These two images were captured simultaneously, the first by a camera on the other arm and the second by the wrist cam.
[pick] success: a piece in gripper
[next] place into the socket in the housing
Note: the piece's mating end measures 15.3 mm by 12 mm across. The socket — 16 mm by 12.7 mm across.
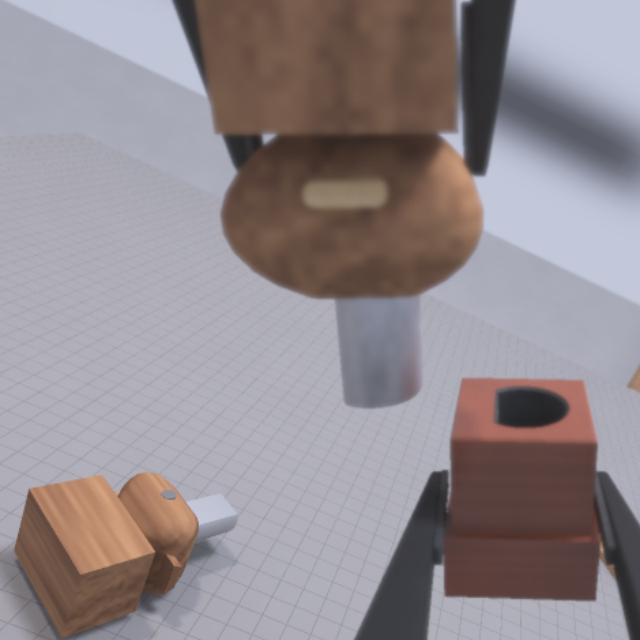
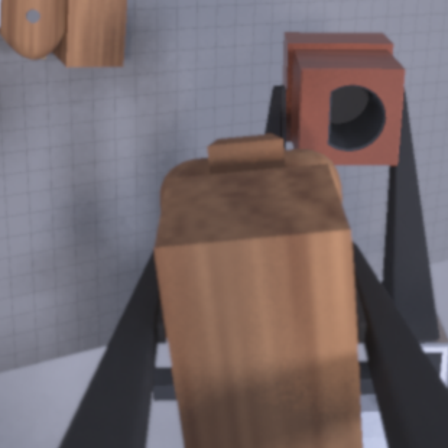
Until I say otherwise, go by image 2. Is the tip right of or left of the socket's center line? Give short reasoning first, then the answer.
Tip at (249, 175), socket at (350, 118)
Gap along the axis ≈ 8.4 mm
Pushed straight in, it lands at (248, 161)
Its miss has a component of 109.6 px left
Scale that way ≈ 4.15 px/mm
Offset = 109.6 / 4.15 = 26.4 mm
Answer: Left

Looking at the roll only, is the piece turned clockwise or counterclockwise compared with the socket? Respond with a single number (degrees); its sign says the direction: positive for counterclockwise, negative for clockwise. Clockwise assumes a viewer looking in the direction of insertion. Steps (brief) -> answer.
Across its tip, its midline runs from (225, 177) to (274, 173)
Matched to the socket, that would run from (225, 175) to (274, 175)
So it's rolled about 6° counterclockwise
Answer: 6

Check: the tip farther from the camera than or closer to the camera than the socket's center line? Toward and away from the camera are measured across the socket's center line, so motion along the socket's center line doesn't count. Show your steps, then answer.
Image 2: tip at (249, 175), socket at (350, 118)
Image 1: tip at (376, 388), socket at (523, 405)
Let g be the gap along the axis, d the offset away from image 2's camera, and s the offset to the right in image 2
s ≈ -26.4 mm
In image 2 it looks 1.6 mm out along the axis: 0.38 g + 0.9 d + 0.19 s = 1.6
In image 1 it looks 2.2 mm out along the axis: 0.89 g - 0.43 d + 0.14 s = 2.2
Solving: g = 8.5 mm, d = 3.8 mm
Answer: Farther
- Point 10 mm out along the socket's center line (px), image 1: (524, 355)
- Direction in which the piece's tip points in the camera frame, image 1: [0.00, 0.93, 0.37]
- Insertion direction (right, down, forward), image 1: [0.00, 0.93, 0.37]
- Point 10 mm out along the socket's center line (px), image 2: (358, 133)
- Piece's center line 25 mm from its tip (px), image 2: (254, 228)
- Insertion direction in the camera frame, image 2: [-0.01, -0.29, 0.96]
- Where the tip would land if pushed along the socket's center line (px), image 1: (379, 432)

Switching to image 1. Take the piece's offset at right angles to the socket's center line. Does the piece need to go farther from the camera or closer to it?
Farther from the camera, by 8.6 mm.

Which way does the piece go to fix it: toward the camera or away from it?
Away from the camera, 8.6 mm.

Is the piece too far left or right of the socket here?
left

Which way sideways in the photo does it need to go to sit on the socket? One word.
right
